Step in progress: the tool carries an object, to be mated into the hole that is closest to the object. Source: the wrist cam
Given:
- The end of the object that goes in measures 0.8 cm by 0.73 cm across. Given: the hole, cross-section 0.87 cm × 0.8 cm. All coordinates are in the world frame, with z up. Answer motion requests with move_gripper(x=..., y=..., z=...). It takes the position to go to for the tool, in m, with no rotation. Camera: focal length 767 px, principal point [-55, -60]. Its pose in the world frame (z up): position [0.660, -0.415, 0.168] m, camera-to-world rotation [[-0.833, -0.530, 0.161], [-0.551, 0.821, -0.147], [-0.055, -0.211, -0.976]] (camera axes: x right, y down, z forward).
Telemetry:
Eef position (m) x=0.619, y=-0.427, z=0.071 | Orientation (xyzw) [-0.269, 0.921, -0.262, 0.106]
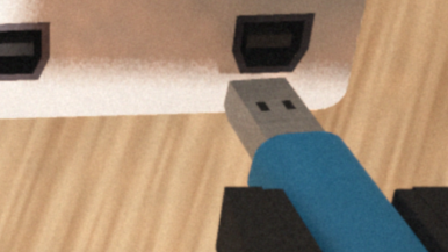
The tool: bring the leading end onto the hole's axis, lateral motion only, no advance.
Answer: move_gripper(x=0.617, y=-0.432, z=0.073)
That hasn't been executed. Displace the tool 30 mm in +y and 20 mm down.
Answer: move_gripper(x=0.619, y=-0.397, z=0.051)
